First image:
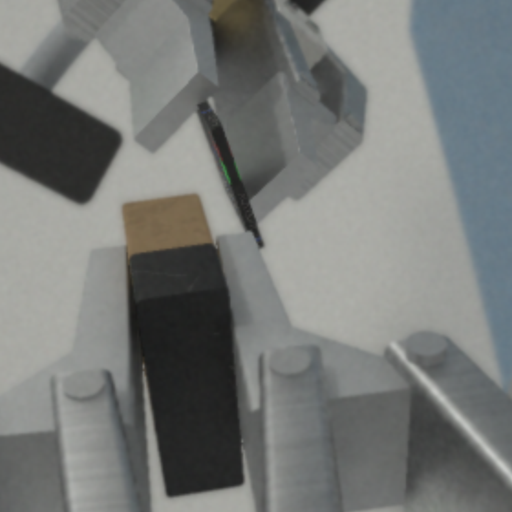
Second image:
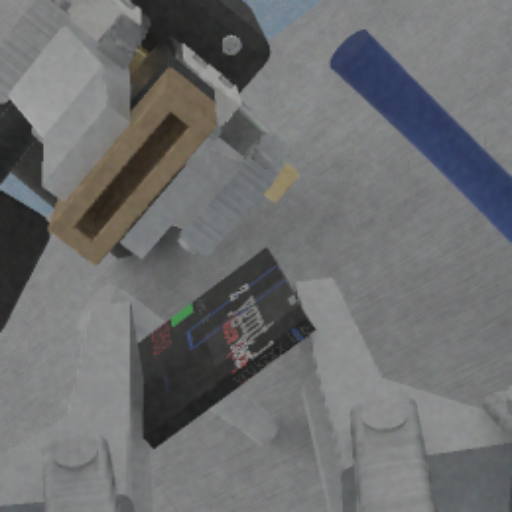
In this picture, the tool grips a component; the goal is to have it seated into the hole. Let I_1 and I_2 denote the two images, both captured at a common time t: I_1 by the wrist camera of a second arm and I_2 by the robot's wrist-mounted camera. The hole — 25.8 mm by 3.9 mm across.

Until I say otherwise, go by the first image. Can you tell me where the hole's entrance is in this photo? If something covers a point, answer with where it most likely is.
[171, 295]
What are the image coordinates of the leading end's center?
[238, 189]
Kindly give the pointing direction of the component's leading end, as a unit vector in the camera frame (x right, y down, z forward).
[0.22, 0.36, -0.91]
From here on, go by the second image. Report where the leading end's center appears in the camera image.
[203, 301]
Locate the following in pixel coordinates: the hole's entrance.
[130, 178]
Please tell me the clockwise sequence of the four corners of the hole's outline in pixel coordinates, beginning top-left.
[170, 112], [189, 127], [92, 241], [74, 227]
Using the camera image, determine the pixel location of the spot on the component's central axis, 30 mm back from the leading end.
[227, 378]
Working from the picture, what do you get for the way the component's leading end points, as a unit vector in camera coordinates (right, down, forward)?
[-0.19, -0.24, 0.95]
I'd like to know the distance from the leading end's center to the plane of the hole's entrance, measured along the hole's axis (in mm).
29.3 mm
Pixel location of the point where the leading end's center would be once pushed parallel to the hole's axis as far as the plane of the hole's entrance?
[201, 230]
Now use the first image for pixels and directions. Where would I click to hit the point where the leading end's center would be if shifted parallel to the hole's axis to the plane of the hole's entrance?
[274, 282]
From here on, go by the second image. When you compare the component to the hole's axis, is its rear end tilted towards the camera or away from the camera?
towards
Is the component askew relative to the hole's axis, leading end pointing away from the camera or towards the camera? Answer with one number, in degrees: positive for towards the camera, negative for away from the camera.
-7
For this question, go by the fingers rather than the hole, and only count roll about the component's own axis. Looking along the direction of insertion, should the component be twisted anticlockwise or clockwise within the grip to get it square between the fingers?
clockwise
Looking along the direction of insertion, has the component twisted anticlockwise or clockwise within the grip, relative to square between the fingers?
anticlockwise
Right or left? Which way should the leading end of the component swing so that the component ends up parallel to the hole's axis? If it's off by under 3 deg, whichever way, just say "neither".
right
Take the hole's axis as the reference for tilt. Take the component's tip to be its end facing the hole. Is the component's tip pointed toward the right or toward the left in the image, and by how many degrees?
Toward the left, 4°
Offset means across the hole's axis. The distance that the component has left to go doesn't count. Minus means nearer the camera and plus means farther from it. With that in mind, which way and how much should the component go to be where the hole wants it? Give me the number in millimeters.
-8.5 mm
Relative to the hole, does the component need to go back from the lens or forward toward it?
Forward toward the lens, 8.5 mm.
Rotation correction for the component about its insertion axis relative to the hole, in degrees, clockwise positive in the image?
-14
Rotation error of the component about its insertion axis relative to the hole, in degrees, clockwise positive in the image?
+14
